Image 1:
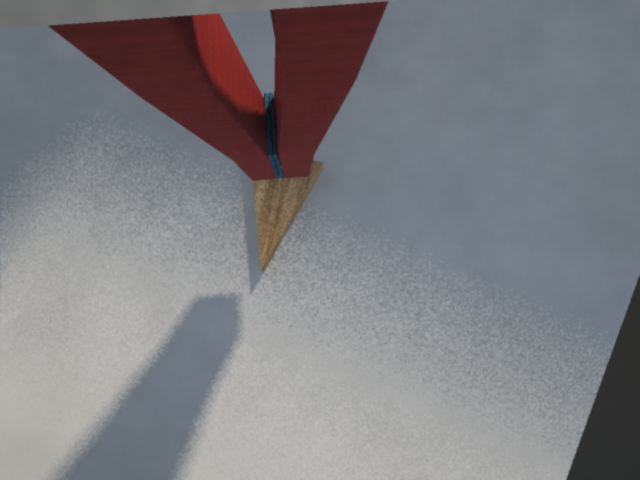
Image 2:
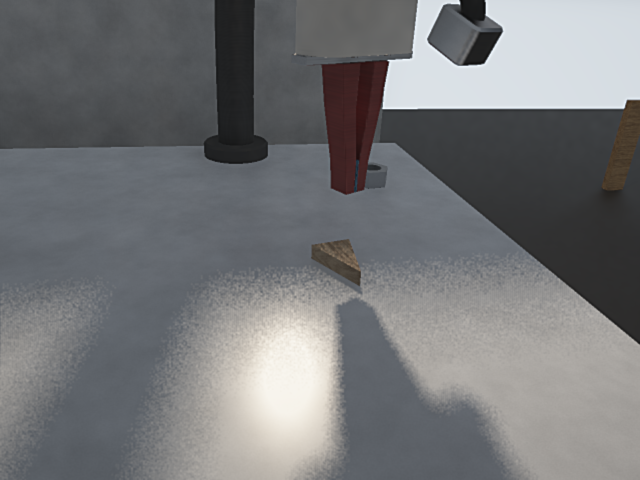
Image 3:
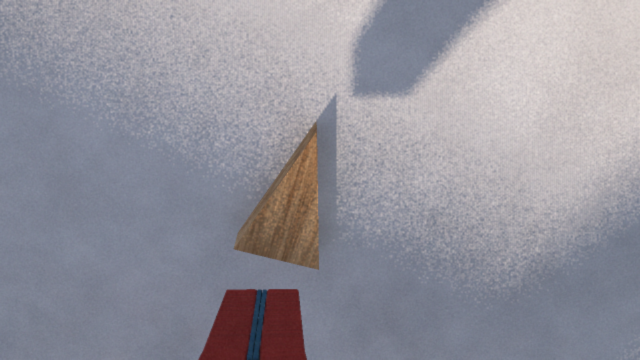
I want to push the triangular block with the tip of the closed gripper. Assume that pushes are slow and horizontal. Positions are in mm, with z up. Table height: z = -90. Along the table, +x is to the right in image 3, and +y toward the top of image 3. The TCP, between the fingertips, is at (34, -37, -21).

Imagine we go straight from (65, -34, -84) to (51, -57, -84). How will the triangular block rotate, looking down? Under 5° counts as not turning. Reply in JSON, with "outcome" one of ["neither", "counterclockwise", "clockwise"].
{"outcome": "clockwise"}
